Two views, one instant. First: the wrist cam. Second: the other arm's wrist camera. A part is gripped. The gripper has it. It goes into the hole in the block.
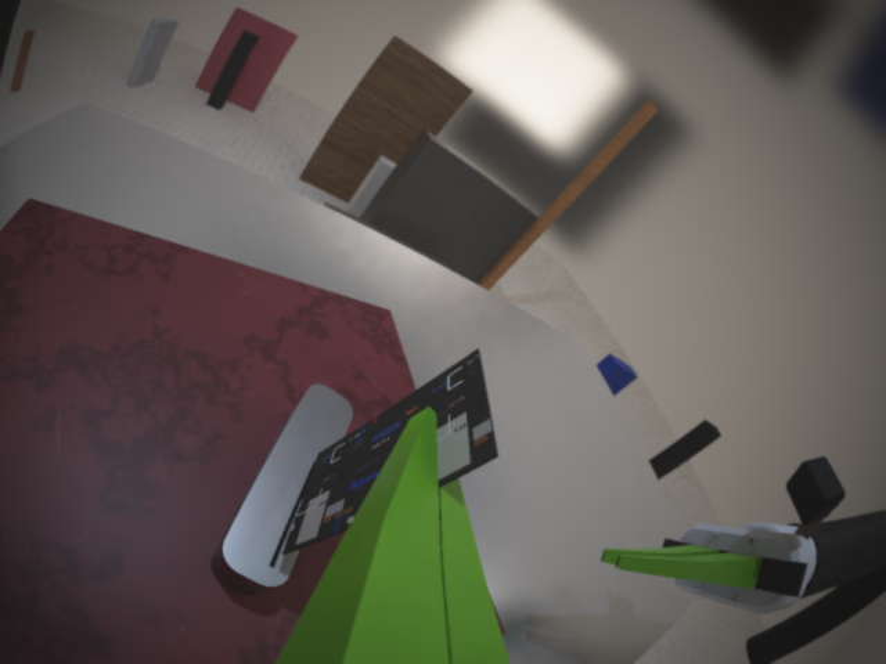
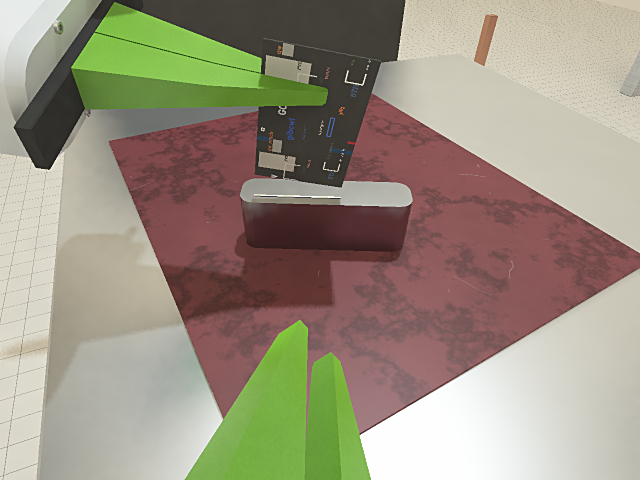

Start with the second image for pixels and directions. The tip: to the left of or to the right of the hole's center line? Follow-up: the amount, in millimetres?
Right, 1.0 mm
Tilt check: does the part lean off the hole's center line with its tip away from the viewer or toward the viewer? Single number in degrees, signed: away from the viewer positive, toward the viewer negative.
14.6
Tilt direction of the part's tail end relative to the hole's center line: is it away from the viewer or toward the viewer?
Toward
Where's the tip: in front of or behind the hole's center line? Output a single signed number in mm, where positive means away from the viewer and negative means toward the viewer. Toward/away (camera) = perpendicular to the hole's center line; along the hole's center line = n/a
1.1
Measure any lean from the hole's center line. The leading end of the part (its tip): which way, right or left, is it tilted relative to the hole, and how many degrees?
Left, 7.9°
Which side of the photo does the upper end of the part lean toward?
The right.
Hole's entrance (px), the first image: (295, 510)
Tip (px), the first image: (302, 499)
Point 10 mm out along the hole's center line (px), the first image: (303, 503)
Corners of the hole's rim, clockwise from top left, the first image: (314, 463), (316, 465), (274, 564), (271, 563)
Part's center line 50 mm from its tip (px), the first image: (394, 447)
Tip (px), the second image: (298, 180)
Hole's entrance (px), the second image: (297, 196)
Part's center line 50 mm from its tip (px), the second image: (311, 115)
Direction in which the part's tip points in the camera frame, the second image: [-0.18, 0.55, 0.81]
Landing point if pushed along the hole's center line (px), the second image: (298, 195)
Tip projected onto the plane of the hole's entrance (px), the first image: (293, 507)
